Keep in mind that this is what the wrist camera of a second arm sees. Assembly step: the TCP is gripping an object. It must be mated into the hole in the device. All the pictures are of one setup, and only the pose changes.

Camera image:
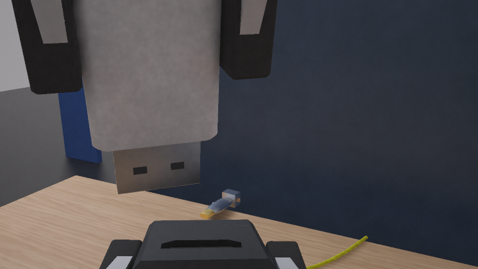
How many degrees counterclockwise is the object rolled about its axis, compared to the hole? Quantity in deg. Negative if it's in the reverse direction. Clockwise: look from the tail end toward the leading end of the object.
14

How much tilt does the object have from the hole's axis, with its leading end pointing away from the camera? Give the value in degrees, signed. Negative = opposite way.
24

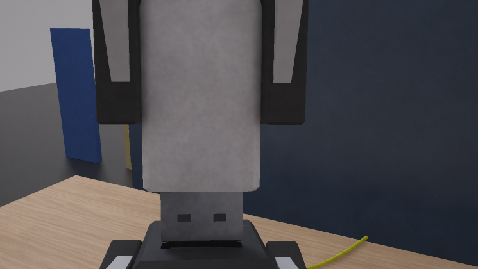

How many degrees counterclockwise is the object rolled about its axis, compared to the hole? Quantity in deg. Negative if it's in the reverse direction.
0

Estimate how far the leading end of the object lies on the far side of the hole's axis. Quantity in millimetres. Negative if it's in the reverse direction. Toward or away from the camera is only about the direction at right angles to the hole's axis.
0.0

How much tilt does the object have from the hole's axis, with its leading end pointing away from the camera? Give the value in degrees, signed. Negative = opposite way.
0

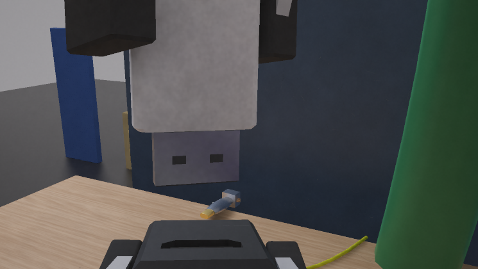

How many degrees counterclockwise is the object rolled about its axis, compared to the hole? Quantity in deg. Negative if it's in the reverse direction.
12

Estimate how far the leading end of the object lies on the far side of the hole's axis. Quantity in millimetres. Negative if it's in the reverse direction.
-2.5

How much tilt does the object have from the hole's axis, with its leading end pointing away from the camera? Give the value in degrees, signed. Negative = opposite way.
6

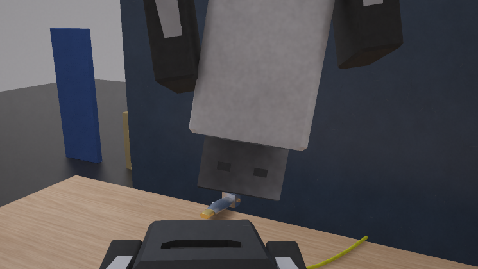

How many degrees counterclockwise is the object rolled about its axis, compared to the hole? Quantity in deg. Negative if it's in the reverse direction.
-8

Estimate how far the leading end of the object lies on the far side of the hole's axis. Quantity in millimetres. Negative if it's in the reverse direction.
-1.1

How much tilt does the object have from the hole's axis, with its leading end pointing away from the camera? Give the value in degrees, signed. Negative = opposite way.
-1

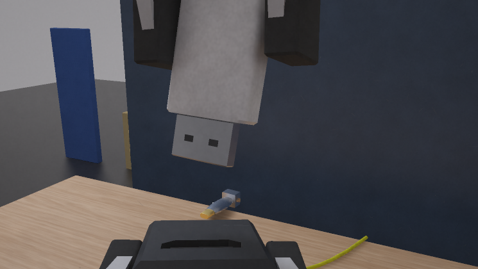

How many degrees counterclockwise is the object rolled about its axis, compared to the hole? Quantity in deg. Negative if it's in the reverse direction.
-36

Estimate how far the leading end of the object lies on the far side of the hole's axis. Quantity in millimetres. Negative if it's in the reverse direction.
15.6
